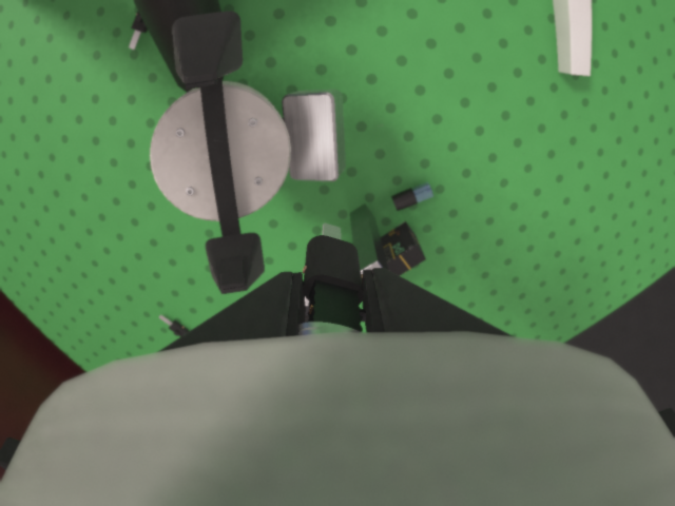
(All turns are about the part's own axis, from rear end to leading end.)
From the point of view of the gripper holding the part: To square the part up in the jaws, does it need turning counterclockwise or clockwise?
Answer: Counterclockwise

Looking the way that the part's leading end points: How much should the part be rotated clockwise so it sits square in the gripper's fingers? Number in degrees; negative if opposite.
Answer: -21

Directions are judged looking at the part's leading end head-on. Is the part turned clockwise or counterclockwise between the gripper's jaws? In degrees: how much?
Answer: 21 degrees counterclockwise
